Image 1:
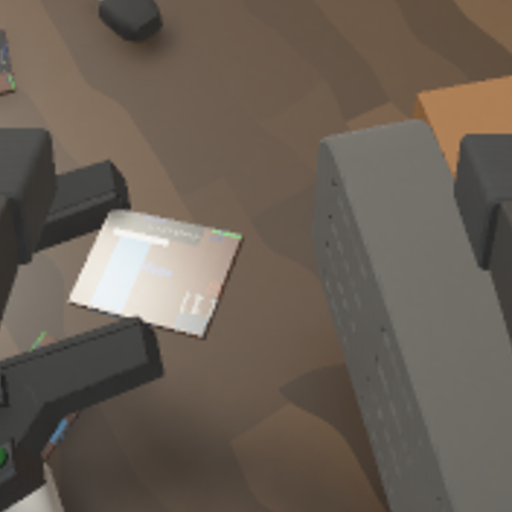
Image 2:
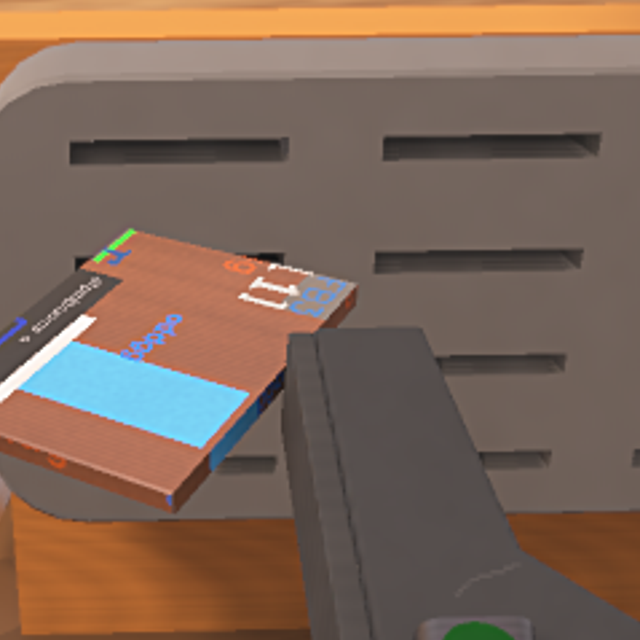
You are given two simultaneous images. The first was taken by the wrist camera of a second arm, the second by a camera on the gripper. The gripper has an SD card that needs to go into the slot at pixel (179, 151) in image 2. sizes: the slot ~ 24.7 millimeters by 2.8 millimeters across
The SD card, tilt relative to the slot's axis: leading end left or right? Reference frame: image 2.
Right
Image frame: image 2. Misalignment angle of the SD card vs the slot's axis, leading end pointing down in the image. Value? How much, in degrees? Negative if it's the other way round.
-10.5
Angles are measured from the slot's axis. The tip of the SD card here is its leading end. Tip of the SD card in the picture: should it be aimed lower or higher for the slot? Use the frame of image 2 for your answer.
lower
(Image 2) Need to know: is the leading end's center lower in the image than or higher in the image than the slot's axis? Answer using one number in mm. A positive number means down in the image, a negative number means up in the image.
3.7
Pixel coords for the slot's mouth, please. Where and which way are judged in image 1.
(349, 230)
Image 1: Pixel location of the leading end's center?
(224, 286)
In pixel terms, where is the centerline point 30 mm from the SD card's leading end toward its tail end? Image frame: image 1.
(99, 256)
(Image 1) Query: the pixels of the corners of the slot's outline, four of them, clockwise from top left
(333, 179), (367, 278), (366, 285), (332, 186)
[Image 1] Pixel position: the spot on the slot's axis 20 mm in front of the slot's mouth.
(256, 251)
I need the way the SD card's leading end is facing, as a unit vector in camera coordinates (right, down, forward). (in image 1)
[0.93, 0.18, -0.34]
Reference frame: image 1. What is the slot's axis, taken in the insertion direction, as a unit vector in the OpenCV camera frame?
[0.97, -0.20, 0.12]
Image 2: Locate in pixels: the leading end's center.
(238, 264)
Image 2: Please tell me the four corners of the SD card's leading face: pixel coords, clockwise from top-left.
(128, 228), (358, 282), (357, 303), (130, 247)
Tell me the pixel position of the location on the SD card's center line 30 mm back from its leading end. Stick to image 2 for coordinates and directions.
(51, 441)
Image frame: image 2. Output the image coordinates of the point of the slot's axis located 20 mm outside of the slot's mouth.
(186, 201)
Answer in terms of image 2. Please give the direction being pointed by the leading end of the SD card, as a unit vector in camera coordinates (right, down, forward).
[0.52, -0.54, 0.66]
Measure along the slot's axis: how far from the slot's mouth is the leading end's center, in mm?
27.8 mm
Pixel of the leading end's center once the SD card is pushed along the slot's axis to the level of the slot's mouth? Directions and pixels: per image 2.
(219, 184)
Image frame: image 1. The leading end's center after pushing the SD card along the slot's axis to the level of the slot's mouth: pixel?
(354, 257)
